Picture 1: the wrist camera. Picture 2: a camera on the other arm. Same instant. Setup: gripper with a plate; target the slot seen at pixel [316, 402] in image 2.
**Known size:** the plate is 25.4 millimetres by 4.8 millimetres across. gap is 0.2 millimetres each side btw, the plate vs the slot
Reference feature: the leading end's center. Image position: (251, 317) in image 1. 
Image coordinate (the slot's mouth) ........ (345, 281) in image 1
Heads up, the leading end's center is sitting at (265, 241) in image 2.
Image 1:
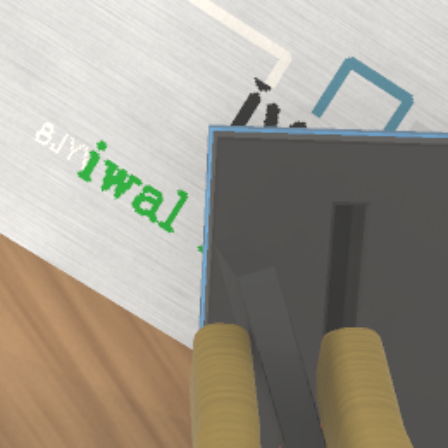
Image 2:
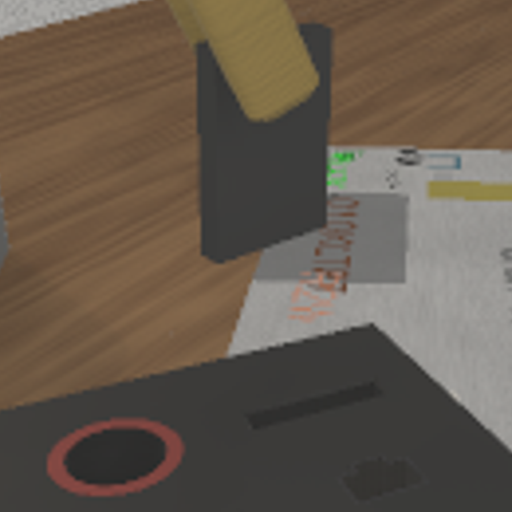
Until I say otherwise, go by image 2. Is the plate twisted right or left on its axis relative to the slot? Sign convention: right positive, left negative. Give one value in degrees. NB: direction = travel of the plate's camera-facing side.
19
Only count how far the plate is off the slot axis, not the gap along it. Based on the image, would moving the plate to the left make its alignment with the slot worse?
Yes
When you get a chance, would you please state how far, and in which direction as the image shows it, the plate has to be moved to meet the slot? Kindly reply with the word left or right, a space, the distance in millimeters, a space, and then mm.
right 8.1 mm
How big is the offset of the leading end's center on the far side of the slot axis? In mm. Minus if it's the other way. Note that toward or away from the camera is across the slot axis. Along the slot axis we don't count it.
15.6
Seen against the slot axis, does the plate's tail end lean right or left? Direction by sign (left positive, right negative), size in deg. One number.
-3
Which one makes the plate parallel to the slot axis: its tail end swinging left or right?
Left
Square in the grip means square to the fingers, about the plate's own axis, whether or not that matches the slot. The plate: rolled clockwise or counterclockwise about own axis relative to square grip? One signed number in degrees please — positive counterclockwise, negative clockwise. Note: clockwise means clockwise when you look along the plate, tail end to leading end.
19
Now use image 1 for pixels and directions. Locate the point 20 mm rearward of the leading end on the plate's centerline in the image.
(267, 343)
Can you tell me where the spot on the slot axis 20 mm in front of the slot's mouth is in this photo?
(363, 304)
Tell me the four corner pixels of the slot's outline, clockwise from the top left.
(335, 205), (366, 206), (354, 354), (324, 353)
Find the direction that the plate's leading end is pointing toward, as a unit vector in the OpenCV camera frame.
[0.01, -0.22, 0.97]
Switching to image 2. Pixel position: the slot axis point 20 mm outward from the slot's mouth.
(314, 303)
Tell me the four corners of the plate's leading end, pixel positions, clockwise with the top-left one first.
(200, 256), (308, 219), (325, 227), (218, 265)
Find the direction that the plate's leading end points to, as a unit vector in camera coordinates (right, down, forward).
[-0.07, 0.88, 0.48]
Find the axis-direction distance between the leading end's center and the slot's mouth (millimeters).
25.0
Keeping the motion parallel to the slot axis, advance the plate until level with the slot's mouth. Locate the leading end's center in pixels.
(271, 360)
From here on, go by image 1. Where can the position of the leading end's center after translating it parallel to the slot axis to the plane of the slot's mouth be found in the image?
(242, 286)
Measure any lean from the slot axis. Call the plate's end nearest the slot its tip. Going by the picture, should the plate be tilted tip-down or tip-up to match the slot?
tip-up
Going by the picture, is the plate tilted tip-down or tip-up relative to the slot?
tip-down
